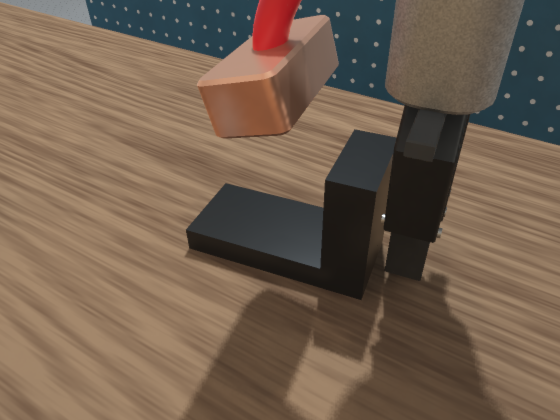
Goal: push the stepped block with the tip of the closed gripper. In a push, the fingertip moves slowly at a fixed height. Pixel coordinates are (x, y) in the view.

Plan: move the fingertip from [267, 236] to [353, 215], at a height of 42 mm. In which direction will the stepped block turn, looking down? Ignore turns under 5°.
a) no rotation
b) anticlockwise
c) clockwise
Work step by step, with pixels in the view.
In the view, it goes mostly right.
The center of mass is at [318, 222]. Projected to the push's height, it's at [319, 196].
The push's line passes below the center of mass.
Pushing right, below the center of mass, turns it counterclockwise.
Answer: b
